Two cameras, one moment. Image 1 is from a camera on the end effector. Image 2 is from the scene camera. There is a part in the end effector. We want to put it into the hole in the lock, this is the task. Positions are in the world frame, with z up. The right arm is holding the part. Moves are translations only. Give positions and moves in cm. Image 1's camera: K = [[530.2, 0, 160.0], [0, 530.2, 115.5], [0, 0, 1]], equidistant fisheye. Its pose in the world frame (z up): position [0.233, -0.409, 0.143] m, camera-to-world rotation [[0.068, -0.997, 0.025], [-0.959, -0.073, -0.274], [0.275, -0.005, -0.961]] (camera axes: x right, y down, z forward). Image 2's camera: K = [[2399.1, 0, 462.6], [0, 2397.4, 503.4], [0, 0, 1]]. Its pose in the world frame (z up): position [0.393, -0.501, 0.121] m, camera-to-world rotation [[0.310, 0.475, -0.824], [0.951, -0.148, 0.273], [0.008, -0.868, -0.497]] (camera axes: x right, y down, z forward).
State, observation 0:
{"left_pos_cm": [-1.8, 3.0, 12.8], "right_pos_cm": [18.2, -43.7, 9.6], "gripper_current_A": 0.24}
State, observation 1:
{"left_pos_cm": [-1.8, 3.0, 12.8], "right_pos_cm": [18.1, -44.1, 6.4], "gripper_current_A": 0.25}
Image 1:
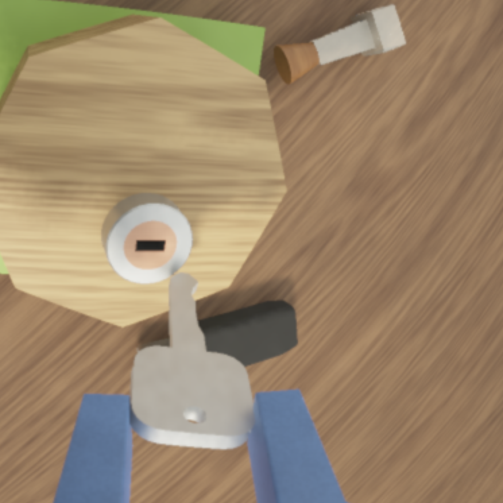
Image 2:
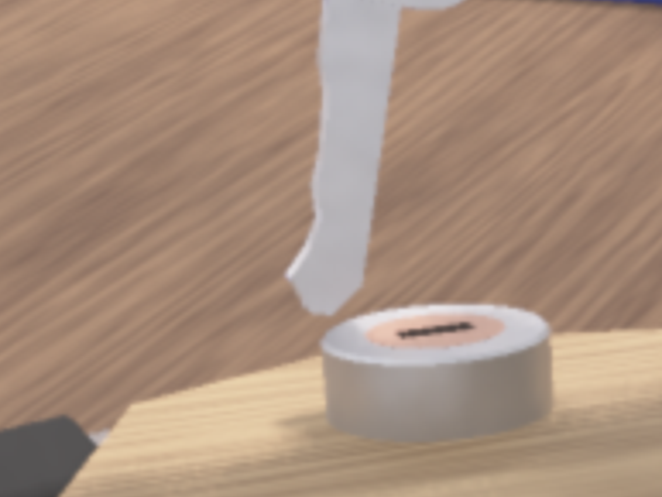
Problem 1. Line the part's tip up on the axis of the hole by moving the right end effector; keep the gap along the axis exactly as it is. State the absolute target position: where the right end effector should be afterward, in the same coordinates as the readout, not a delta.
[18.9, -43.2, 6.6]
